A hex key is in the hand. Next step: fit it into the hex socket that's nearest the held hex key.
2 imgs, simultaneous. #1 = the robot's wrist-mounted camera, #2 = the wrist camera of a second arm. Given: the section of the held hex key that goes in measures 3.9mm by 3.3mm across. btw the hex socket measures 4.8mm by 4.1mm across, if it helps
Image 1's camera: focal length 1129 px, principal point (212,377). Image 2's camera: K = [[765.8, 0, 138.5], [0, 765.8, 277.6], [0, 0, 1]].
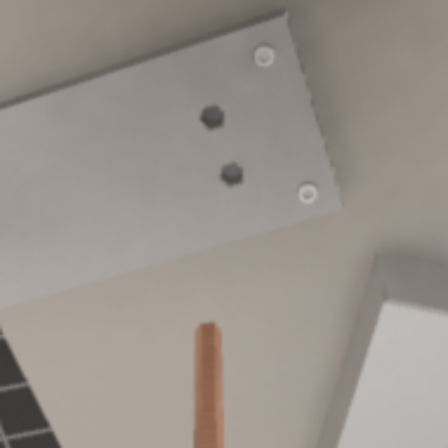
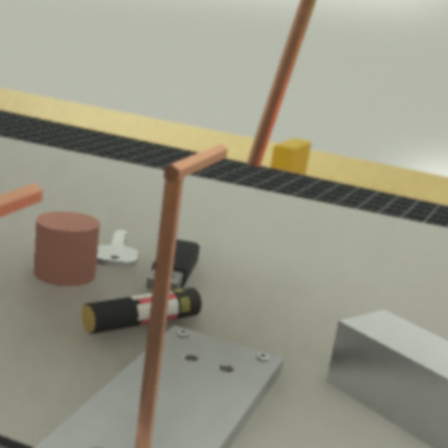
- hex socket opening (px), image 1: (232,174)
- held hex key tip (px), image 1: (208,330)
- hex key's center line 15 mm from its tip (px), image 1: (208,400)
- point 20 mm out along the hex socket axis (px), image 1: (227,216)
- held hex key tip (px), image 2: (253,164)
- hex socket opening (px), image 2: (226,368)
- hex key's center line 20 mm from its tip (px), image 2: (277,93)
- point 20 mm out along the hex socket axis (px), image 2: (235,308)
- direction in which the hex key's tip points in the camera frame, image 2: [-0.25, 0.87, 0.42]
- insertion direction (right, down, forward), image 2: [-0.10, 0.92, 0.37]
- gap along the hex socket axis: 63.0 mm
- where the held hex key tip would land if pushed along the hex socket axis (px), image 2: (221,368)
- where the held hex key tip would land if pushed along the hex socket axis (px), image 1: (226,170)
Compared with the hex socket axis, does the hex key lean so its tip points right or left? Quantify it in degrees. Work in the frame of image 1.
4° left
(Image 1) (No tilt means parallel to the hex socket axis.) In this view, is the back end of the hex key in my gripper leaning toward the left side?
No
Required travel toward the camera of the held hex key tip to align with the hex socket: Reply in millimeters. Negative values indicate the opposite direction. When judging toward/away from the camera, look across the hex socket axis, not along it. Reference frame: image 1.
-0.8
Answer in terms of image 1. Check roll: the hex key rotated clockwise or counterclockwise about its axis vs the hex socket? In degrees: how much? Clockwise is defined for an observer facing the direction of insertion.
Can't tell exactly from this view: probably between 31° clockwise and 2° clockwise. A closer look or another angle would help.
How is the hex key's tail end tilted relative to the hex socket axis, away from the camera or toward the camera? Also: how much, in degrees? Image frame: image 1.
9° away
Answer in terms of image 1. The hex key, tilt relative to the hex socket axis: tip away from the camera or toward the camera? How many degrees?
9° toward
